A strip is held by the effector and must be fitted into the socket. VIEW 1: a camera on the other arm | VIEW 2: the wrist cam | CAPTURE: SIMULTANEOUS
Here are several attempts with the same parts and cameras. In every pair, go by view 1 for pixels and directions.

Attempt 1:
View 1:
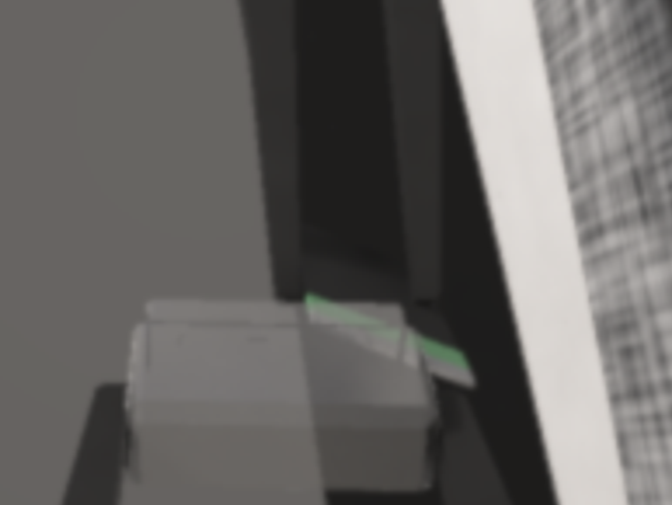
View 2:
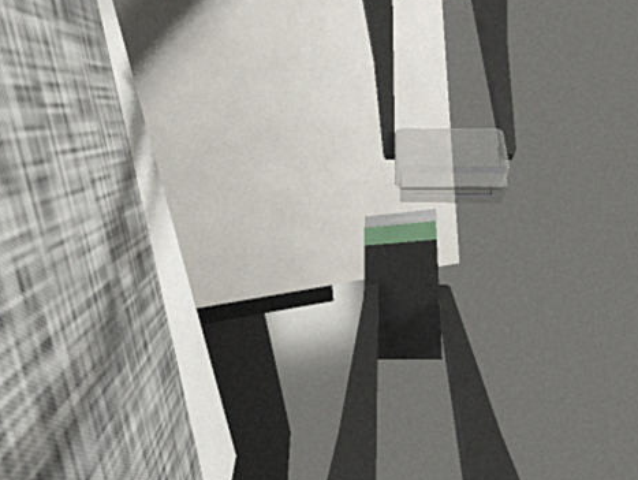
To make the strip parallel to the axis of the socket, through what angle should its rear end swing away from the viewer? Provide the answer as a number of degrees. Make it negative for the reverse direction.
-13
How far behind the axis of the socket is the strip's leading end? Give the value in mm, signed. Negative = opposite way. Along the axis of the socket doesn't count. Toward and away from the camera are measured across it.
9
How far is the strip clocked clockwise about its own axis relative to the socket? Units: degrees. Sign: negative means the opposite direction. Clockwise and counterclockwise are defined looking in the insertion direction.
-21
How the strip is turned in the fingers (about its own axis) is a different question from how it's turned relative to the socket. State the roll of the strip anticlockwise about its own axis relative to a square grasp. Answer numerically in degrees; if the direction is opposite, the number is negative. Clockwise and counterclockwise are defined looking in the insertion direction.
21

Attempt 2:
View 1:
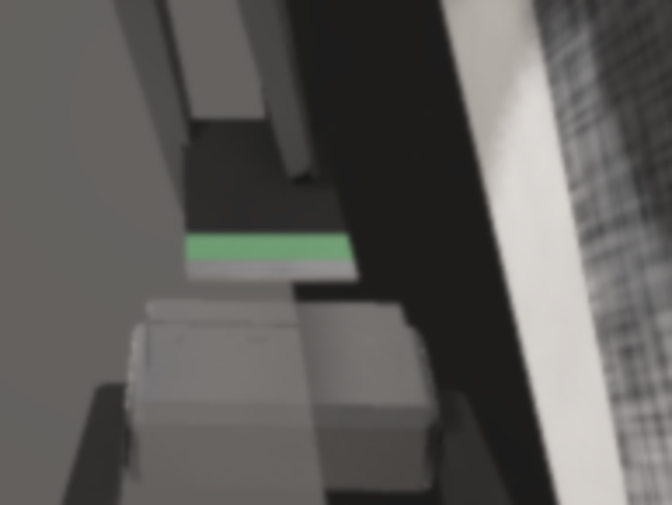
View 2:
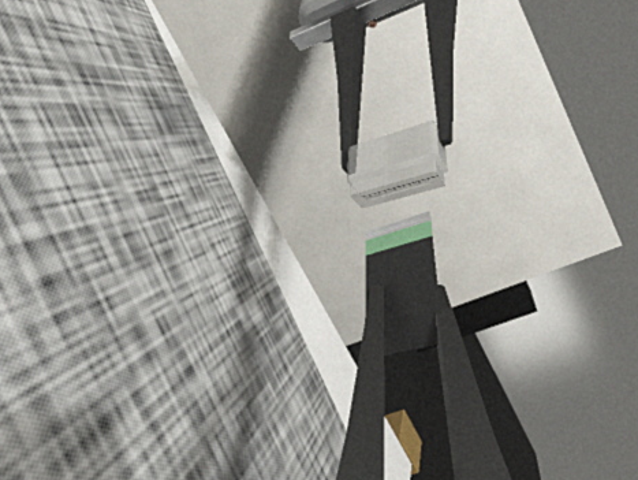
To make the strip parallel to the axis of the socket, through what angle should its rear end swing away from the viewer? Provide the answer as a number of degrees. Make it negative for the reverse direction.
4
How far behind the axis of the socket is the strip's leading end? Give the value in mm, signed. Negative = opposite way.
0
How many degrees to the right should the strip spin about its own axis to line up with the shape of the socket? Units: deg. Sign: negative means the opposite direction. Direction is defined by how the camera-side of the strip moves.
-1
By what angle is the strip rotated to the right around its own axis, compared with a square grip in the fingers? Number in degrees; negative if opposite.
27
